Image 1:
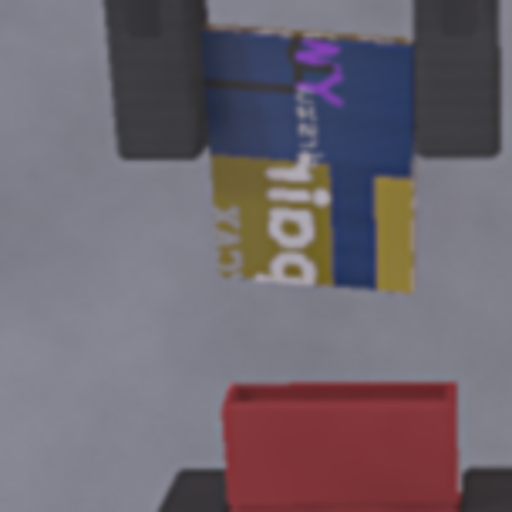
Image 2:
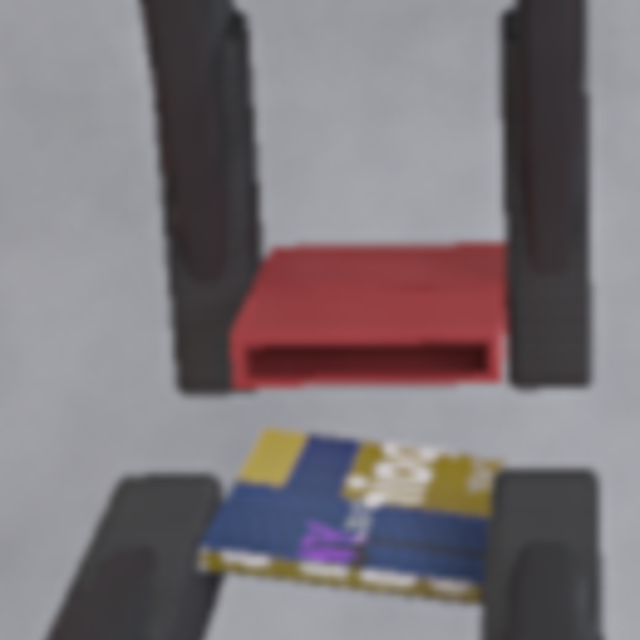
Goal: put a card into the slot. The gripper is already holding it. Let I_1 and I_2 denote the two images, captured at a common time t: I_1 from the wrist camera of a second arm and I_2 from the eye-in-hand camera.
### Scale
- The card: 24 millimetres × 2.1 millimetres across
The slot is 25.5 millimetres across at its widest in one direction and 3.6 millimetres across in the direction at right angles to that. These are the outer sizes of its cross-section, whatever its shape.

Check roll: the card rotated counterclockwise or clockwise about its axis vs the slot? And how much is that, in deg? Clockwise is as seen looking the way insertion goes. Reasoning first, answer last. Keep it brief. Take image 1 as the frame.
Across its leading end, its midline runs from (221, 273) to (415, 290)
Matched to the slot, that would run from (217, 280) to (416, 283)
So it's rolled about 8° clockwise
Answer: 8 degrees clockwise
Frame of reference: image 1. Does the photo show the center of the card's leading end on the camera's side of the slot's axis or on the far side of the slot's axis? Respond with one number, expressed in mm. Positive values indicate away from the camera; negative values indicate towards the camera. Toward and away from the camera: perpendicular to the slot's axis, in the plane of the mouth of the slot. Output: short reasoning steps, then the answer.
Image 1: leading end at (317, 282), slot at (340, 392)
Image 2: leading end at (384, 453), slot at (366, 360)
Let g be the gap along the axis, d the offset away from image 1's camera, and s the offset to the right in image 1
s ≈ -2.1 mm
In image 1 it looks 13.4 mm out along the axis: 0.87 g + 0.49 d = 13.4
In image 2 it looks 8.2 mm out along the axis: 0.36 g + 0.85 d + 0.38 s = 8.2
Solving: g = 12.4 mm, d = 5.3 mm
Answer: 5.3
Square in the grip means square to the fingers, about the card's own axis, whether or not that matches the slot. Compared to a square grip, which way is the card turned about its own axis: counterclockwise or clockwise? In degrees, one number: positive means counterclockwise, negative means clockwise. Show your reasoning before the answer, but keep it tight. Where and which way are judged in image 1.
Across its leading end, its midline runs from (221, 273) to (415, 290)
Square in the fingers, that would run from (217, 280) to (416, 283)
So it's rolled about 8° clockwise
Answer: -8
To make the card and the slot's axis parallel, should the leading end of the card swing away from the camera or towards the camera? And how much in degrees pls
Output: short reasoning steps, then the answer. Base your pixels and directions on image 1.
If it were straight, the card would be seen about 65° from end-on
It's seen about 60° from end-on
Its tail end leans 65 - 60 = 5° towards the camera, so its leading end points away from the camera
Answer: 5 degrees towards
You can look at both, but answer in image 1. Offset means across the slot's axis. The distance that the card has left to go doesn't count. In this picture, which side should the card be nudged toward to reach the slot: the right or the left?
It should be nudged toward the right.
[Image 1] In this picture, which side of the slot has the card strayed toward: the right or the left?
It has strayed toward the left.
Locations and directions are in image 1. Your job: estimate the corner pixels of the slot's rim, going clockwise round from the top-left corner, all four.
(237, 385), (447, 384), (446, 399), (232, 400)
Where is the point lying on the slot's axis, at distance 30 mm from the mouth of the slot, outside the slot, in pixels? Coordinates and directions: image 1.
(328, 160)
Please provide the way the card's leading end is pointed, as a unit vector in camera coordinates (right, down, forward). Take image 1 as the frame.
[-0.02, 0.91, 0.42]
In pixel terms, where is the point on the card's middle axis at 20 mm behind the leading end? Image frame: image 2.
(358, 525)
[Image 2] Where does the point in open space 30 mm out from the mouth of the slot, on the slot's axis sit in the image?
(334, 479)
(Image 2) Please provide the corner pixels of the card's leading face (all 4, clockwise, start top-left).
(265, 426), (506, 458), (503, 479), (262, 447)
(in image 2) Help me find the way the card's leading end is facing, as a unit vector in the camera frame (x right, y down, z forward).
[0.02, -0.11, 0.99]
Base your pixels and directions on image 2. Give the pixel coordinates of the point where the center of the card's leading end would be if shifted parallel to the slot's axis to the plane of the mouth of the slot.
(394, 405)
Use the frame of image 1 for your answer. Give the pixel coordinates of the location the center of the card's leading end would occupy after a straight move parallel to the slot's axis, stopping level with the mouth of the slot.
(322, 372)
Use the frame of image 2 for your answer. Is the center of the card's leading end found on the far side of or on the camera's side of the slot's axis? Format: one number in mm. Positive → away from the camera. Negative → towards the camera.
4.1
